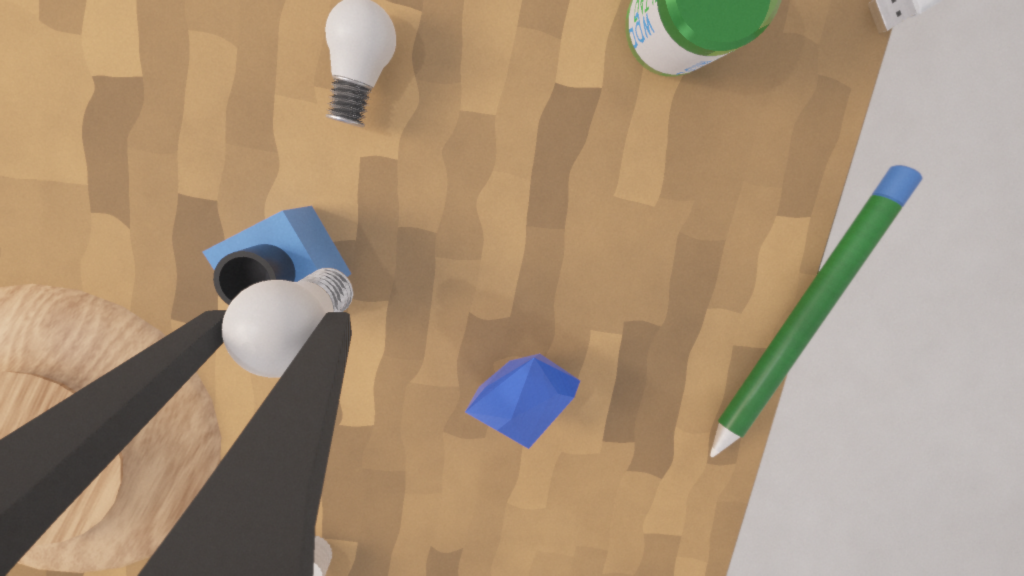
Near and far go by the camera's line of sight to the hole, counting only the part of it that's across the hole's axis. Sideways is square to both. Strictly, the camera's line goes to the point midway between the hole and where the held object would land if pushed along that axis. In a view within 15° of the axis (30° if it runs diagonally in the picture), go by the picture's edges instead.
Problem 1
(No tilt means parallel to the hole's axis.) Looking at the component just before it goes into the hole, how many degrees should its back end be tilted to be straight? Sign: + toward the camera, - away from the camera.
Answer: +13°

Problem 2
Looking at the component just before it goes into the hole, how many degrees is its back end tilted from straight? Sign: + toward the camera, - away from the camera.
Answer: -13°

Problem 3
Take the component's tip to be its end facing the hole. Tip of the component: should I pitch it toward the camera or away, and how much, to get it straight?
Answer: Away, 13°

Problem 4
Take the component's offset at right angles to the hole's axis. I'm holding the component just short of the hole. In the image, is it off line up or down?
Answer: down

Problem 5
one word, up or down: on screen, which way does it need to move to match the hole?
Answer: up

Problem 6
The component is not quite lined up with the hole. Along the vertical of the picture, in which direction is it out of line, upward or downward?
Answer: Downward

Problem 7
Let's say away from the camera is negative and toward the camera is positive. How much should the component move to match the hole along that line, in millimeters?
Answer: -23.0 mm

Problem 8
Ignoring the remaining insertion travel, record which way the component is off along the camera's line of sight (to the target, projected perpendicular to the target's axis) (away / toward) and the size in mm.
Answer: Toward, 23.0 mm
